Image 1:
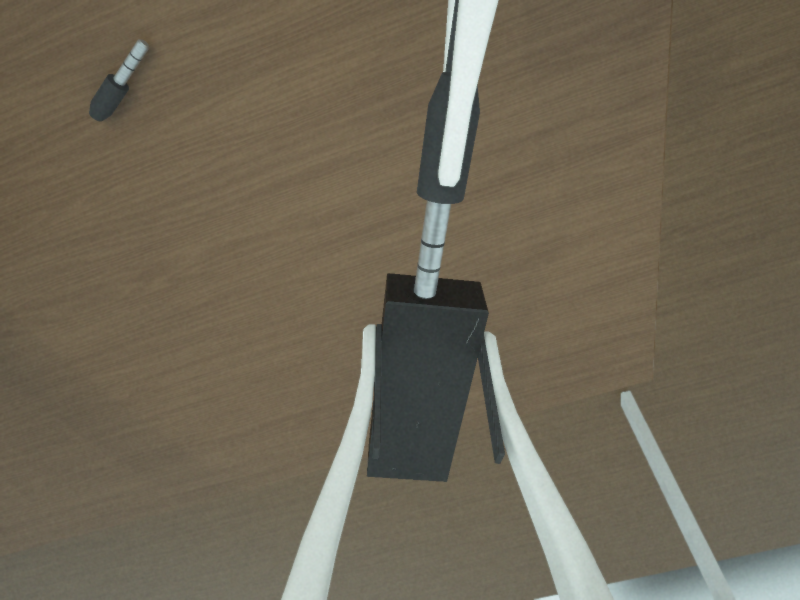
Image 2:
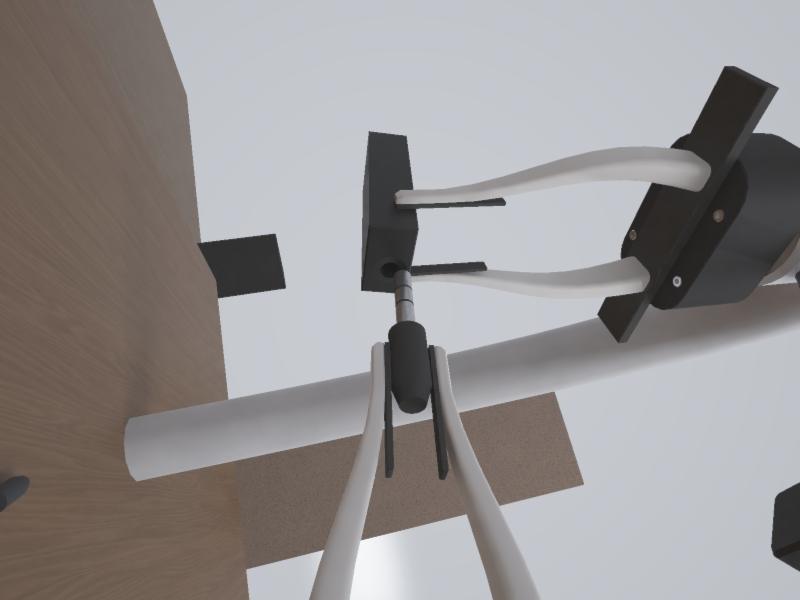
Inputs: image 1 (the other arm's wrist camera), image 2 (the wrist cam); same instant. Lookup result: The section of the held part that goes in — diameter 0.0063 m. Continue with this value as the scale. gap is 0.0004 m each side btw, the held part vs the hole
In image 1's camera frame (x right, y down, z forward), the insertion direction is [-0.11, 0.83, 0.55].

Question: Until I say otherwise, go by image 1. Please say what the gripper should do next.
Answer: Shift the held part 4 mm farther from the camera. Then push it straight in.
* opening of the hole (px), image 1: (424, 291)
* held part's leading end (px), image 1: (424, 294)
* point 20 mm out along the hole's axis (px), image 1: (434, 229)
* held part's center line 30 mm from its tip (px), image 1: (440, 194)
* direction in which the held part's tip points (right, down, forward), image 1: [-0.11, 0.82, 0.55]
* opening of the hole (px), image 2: (390, 270)
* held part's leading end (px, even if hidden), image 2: (402, 275)
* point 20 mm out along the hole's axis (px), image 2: (392, 307)
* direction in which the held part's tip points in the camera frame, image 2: [-0.06, -0.68, 0.73]
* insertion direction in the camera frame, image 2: [-0.05, -0.68, 0.73]
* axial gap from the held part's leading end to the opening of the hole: 2 mm
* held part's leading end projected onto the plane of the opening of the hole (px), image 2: (401, 272)
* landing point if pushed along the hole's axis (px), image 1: (423, 299)
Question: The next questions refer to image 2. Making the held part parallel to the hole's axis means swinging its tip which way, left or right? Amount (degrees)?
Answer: 0°
